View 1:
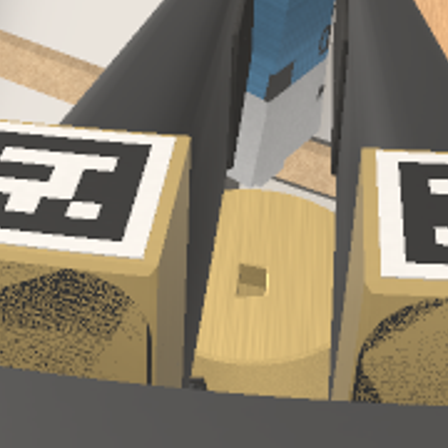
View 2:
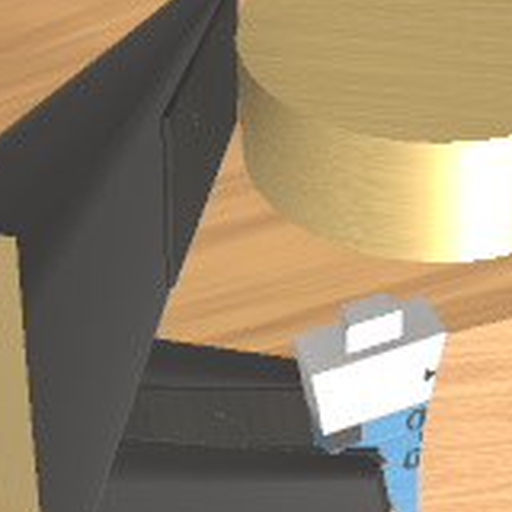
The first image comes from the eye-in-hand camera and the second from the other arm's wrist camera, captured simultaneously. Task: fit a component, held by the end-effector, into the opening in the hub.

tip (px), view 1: (261, 172)
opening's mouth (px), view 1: (252, 279)
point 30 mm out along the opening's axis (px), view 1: (261, 144)
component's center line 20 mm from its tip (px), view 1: (281, 69)
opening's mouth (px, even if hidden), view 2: (409, 136)
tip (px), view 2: (368, 308)
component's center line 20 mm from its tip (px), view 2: (368, 402)
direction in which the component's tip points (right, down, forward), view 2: [-0.05, -0.84, -0.54]
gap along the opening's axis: 28.3 mm
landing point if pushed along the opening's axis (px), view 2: (368, 131)
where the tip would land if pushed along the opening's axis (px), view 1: (252, 299)

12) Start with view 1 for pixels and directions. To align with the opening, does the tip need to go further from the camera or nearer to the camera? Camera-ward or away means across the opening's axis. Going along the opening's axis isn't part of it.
further

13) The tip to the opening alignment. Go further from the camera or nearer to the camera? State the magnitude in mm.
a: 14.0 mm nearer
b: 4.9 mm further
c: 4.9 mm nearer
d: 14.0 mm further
b

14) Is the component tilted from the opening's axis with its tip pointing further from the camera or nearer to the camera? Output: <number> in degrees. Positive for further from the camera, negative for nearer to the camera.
1

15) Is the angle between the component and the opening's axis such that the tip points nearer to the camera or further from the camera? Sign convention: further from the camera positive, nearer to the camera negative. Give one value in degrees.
1

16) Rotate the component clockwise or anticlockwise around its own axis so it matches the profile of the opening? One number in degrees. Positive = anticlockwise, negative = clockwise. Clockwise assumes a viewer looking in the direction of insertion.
33

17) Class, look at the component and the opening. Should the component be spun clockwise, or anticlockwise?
anticlockwise

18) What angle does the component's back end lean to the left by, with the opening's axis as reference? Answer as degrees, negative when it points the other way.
-6

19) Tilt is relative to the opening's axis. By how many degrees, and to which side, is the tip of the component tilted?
6° to the left

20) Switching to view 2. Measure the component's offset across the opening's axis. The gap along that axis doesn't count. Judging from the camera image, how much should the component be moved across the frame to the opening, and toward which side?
4.8 mm toward the right

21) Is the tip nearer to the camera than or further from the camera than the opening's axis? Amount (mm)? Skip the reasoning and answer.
0.9 mm further

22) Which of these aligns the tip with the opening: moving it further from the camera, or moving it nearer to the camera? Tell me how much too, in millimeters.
0.9 mm nearer

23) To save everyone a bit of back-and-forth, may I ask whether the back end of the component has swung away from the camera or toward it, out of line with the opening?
Away
